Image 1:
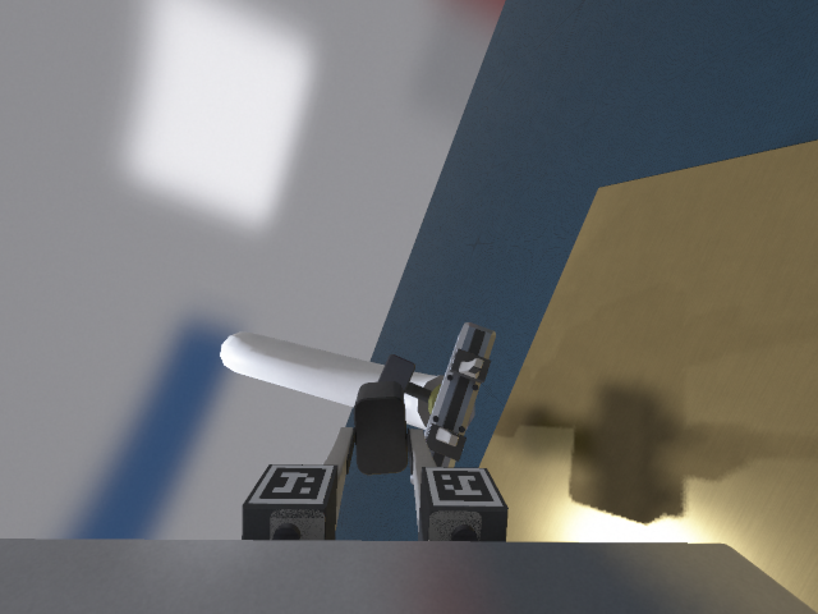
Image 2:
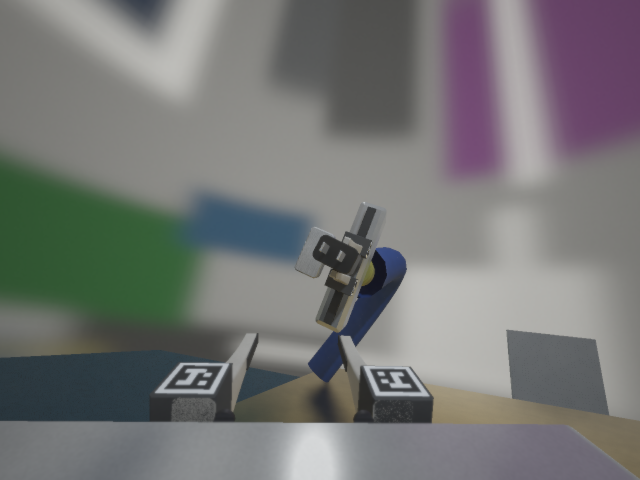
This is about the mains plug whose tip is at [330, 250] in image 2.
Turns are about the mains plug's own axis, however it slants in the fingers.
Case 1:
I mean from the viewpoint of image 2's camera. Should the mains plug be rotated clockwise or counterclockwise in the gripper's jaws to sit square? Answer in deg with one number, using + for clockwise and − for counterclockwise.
-6

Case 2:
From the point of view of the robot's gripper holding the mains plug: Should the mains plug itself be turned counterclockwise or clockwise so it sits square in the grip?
Clockwise

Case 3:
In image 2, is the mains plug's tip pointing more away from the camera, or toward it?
Toward

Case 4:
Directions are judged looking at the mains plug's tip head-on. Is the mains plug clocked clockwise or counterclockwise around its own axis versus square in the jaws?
Clockwise
